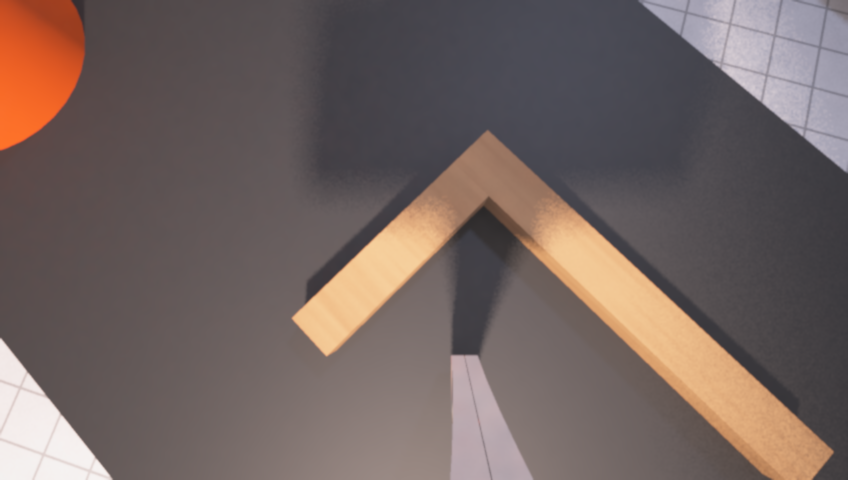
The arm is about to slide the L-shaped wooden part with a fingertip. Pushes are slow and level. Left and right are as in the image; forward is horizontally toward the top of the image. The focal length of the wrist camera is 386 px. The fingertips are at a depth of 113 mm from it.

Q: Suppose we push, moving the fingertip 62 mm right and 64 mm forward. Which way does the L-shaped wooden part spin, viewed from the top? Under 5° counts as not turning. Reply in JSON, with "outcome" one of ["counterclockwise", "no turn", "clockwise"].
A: {"outcome": "no turn"}

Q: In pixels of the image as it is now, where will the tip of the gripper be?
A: (656, 163)
